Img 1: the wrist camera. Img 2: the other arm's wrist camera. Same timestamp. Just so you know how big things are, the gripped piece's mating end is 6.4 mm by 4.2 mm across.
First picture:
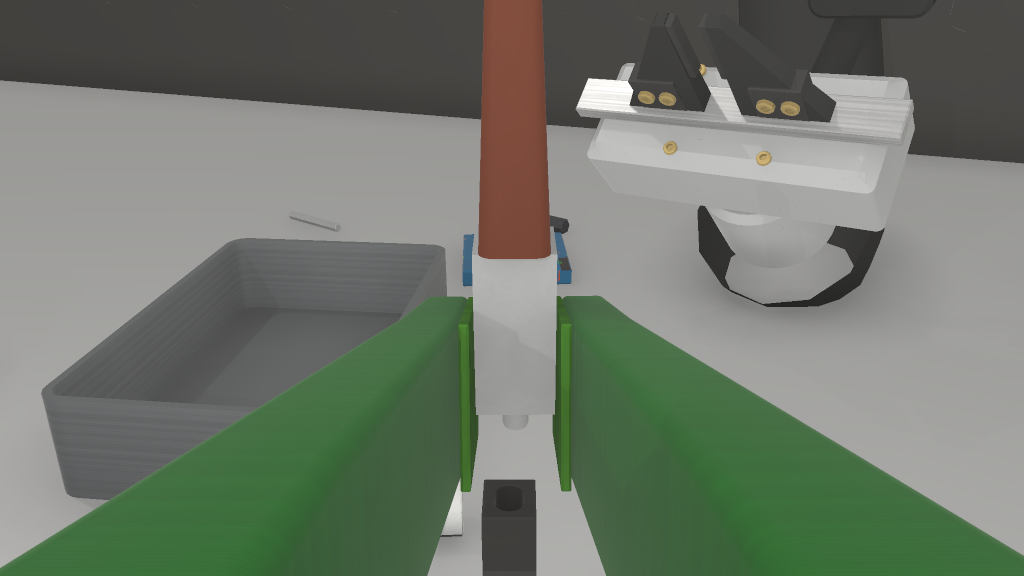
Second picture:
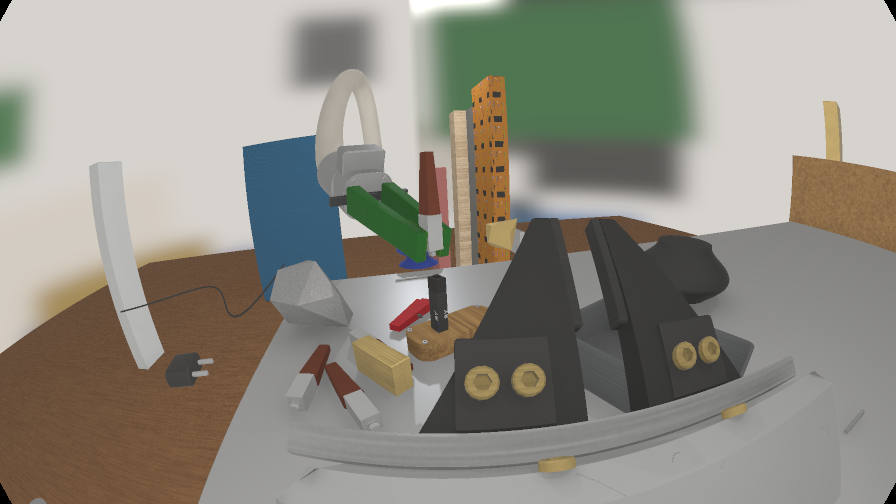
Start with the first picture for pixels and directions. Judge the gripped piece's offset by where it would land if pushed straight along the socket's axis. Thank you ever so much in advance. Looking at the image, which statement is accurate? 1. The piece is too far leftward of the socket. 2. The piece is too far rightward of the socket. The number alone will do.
2

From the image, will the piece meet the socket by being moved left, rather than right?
Yes

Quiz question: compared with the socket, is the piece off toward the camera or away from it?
Toward it

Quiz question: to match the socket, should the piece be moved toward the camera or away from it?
Away from it
